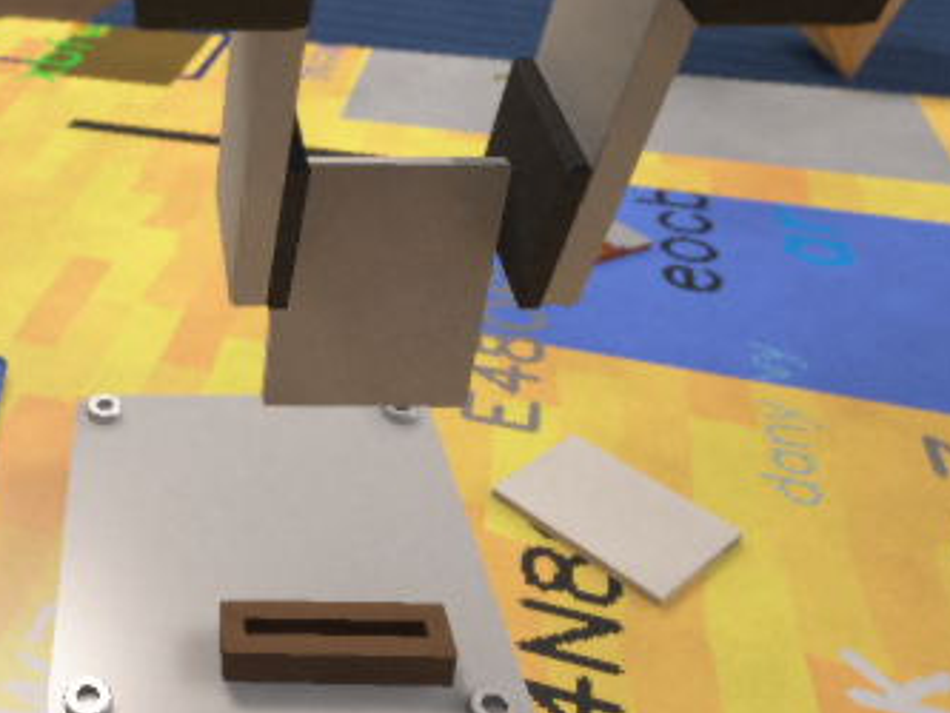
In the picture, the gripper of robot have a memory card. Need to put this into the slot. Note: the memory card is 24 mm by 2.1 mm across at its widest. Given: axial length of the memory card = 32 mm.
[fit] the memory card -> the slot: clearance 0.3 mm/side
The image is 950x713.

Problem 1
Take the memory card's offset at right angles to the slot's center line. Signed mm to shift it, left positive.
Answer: 0.9 mm
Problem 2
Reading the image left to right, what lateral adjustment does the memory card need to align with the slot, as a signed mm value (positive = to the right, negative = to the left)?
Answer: -0.9 mm
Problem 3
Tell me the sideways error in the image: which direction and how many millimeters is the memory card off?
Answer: Right, 0.9 mm
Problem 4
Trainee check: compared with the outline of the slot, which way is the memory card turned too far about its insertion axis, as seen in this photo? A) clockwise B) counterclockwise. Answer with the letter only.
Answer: B
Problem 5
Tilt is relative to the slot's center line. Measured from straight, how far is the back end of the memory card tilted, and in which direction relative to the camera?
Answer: 2°, away from the camera
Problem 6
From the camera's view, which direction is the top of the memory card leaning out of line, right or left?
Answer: Right
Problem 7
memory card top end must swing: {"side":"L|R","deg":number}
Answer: {"side":"L","deg":2}
